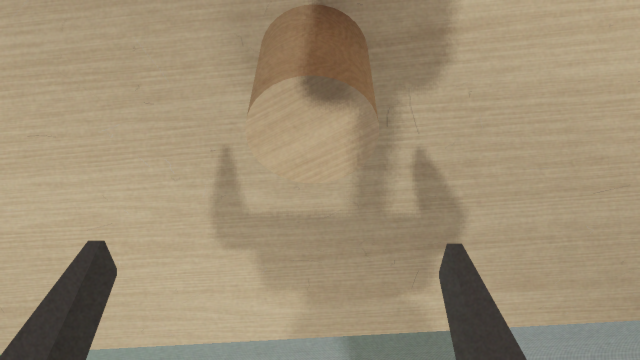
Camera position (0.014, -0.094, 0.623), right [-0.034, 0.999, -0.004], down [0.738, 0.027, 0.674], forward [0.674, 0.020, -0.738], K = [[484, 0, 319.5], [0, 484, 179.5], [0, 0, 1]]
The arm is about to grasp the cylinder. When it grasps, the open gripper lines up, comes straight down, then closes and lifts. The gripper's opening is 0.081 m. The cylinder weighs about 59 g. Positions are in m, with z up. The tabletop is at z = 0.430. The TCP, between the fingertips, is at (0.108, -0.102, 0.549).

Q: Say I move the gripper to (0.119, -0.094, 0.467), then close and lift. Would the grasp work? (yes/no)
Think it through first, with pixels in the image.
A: Open fingertips: (207, 104) and (418, 106)
Their height above the table: 0.037 m
Way in: clear.
The fingers overlap it by 0.019 m from their tips.
Width at the pads: 0.046 m
Once gripped, the pads press on it head-on.
Weight: about 59 g
Center of mass: (313, 91), 0.001 m horizontally from the middle of where it's gripped
The pads can hold that.
Answer: yes
